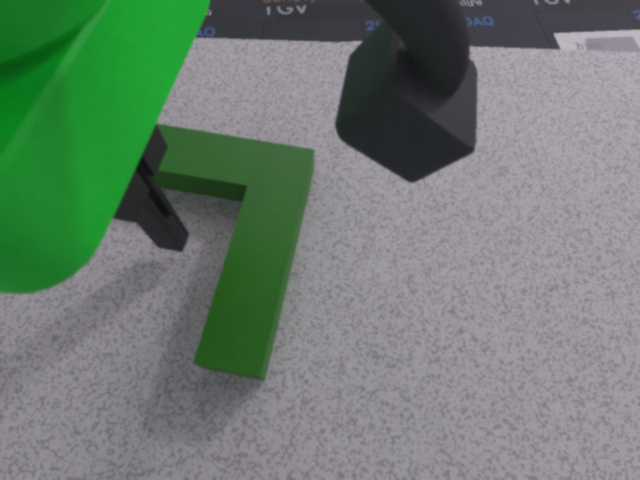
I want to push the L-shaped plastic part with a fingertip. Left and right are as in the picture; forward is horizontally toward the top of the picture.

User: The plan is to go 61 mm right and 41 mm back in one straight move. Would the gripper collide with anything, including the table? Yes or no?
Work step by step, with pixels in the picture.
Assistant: Path of the gripper's tip: (174, 241) to (301, 328)
Height above the table: 9 mm to 9 mm
After 25 mm, a finger hits the L-shaped plastic part at (220, 274).
Answer: Yes
